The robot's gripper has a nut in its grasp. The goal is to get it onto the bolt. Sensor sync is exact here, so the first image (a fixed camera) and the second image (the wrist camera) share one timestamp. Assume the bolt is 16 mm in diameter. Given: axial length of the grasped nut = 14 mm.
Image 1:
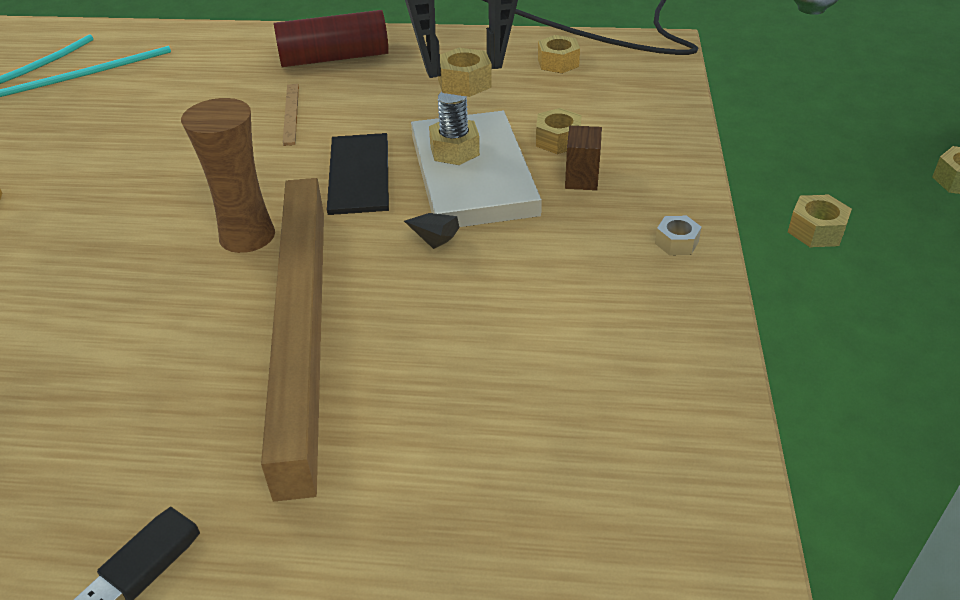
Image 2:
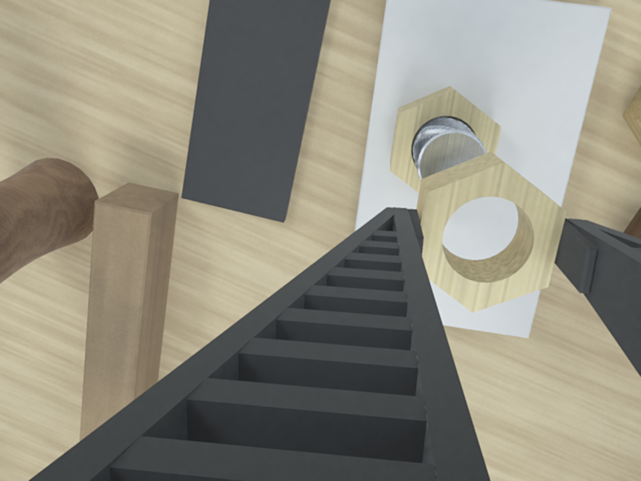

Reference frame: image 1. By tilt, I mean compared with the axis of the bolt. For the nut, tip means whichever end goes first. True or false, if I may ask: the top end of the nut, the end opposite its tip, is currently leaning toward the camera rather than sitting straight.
False
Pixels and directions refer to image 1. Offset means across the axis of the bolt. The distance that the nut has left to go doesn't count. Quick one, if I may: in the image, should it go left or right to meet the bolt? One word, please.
left
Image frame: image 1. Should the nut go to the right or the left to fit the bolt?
It should go to the left.
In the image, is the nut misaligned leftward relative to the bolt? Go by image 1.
No
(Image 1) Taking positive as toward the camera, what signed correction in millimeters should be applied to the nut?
-8.1 mm
